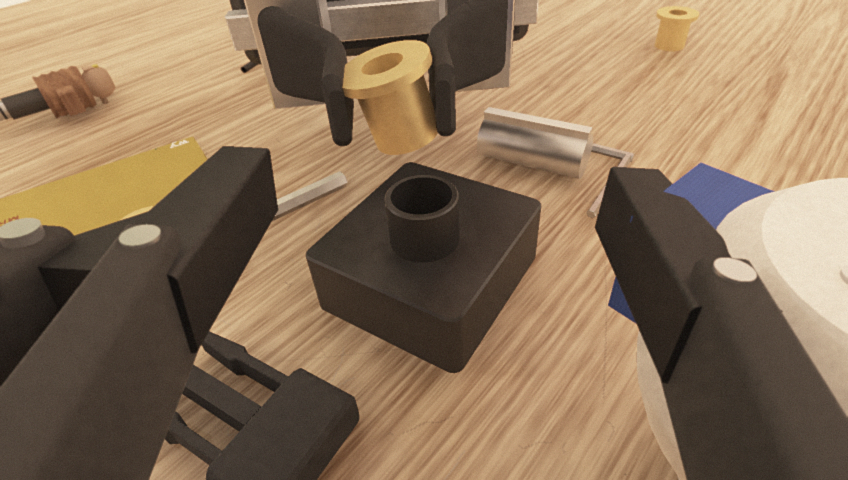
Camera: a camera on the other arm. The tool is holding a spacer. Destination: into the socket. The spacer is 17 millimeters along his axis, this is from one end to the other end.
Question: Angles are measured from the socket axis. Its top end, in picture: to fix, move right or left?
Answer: right
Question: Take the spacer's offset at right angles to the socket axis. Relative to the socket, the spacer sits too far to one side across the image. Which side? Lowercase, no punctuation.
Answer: left
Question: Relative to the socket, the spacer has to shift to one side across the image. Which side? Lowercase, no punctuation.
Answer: right
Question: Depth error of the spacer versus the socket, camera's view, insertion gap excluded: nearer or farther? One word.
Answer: nearer
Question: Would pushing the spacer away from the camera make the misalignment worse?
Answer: No
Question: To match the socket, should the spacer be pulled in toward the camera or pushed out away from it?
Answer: Pushed out
